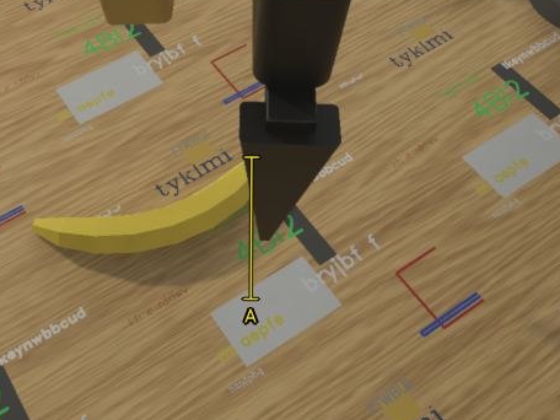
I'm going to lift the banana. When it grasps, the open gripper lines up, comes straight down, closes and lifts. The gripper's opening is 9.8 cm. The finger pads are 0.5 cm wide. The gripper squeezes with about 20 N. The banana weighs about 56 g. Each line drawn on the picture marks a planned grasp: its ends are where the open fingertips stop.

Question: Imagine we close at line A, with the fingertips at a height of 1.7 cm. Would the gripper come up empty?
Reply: Yes.
